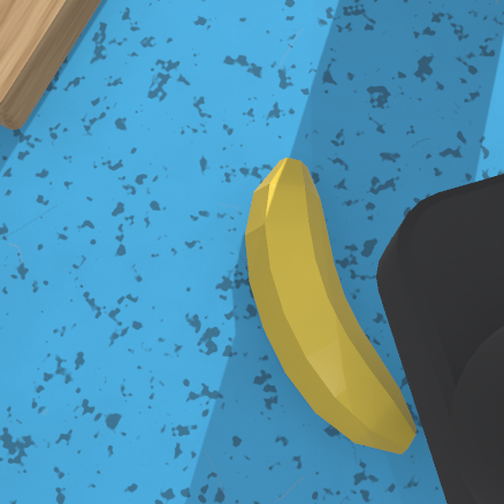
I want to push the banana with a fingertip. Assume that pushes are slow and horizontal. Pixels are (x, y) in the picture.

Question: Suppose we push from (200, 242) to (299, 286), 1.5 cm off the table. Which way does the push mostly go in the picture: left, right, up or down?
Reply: right

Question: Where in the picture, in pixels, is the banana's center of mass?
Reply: (314, 308)

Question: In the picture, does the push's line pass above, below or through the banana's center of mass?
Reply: Above it

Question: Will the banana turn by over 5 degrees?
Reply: Yes
